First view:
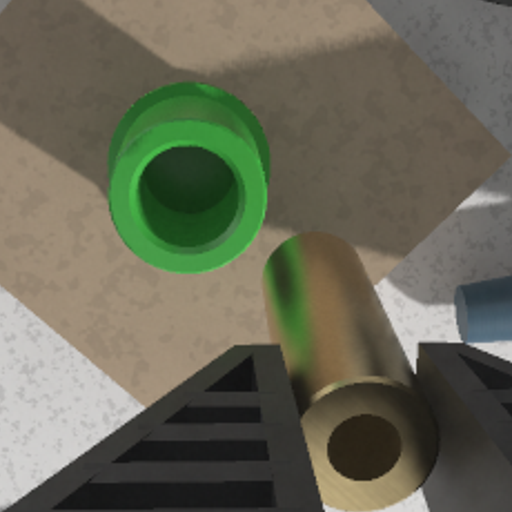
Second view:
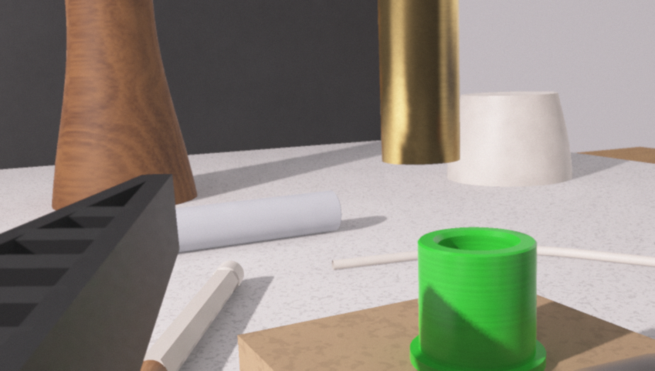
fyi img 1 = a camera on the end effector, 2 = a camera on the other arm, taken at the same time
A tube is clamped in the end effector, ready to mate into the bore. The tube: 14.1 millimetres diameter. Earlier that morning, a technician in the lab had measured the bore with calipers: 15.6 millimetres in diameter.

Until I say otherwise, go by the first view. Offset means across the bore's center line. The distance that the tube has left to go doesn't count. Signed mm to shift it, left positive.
17 mm
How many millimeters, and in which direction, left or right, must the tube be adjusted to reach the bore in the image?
17 mm, left
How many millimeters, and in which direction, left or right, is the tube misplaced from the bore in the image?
17 mm, right
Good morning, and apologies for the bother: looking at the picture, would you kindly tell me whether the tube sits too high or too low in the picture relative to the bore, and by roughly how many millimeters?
Too low, by 7 mm
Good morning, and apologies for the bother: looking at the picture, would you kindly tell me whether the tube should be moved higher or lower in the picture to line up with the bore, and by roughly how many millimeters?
Higher, by 7 mm
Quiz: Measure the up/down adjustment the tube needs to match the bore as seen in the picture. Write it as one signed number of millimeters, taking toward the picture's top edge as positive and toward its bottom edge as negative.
+7 mm
